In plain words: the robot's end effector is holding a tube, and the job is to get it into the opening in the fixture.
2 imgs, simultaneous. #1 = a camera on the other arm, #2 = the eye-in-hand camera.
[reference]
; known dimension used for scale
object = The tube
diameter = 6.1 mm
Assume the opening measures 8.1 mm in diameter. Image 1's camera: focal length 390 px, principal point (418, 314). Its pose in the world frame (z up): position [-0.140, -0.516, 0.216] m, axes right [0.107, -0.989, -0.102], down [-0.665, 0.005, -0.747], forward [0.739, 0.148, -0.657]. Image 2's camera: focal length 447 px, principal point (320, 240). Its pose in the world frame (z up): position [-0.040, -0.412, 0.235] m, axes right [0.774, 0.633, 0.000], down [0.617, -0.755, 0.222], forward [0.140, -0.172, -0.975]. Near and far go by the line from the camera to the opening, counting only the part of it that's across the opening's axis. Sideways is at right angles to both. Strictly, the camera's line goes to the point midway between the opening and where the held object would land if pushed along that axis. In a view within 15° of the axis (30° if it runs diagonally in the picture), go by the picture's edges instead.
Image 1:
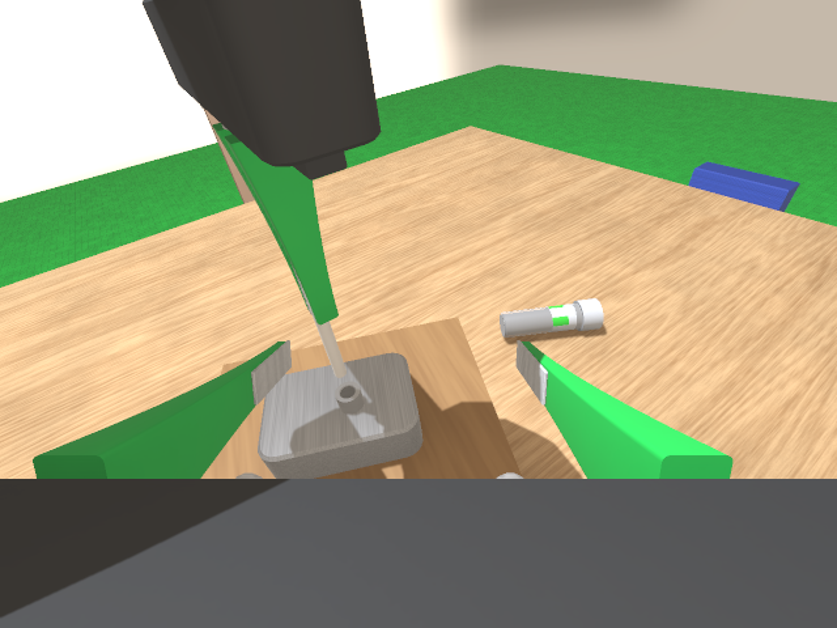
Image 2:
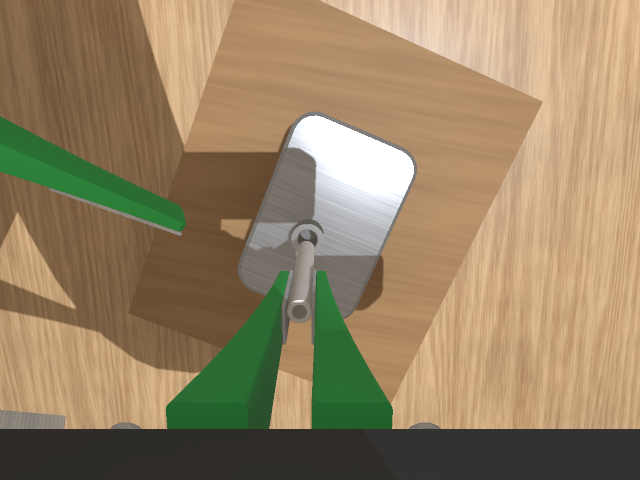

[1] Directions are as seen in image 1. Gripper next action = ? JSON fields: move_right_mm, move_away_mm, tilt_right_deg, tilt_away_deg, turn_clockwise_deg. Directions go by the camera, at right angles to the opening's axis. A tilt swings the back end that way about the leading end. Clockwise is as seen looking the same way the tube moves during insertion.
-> {"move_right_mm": 0.0, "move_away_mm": 0.0, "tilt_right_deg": 0, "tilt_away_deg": 0, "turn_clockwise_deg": 0}
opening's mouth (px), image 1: (347, 391)
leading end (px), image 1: (340, 373)
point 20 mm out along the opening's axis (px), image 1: (338, 366)
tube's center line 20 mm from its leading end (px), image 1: (330, 345)
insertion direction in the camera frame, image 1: [0.10, 0.75, 0.66]
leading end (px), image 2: (306, 248)
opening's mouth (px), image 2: (307, 239)
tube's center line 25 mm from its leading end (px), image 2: (304, 266)
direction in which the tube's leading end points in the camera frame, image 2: [0.00, -0.22, 0.98]
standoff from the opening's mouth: 15.2 mm
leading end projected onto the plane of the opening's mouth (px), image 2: (307, 239)
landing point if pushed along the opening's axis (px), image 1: (347, 391)
